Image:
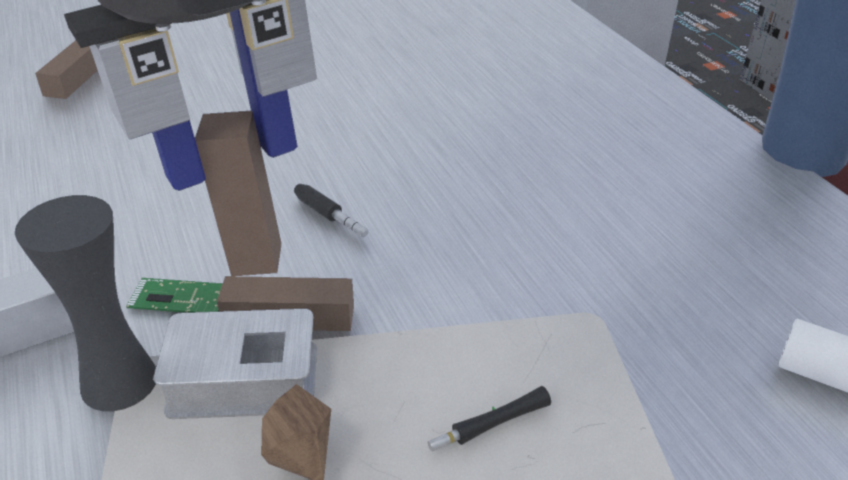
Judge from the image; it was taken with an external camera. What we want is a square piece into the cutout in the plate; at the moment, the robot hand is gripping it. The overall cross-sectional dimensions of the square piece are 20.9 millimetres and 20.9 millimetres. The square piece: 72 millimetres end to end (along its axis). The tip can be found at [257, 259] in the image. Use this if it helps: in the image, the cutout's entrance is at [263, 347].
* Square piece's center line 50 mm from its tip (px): [235, 169]
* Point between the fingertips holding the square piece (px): [233, 164]
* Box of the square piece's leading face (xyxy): [231, 243, 281, 276]
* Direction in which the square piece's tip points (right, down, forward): [0.05, 0.78, 0.63]
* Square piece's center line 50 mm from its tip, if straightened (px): [242, 169]
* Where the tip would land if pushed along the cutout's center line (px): [271, 346]
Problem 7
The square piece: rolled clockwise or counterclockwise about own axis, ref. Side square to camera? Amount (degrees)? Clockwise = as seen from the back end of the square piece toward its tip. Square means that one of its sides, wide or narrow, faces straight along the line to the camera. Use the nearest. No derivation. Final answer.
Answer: Clockwise, 15°
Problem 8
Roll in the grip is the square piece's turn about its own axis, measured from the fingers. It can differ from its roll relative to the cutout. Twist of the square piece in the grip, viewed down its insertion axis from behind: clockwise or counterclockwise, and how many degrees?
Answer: Clockwise 28°
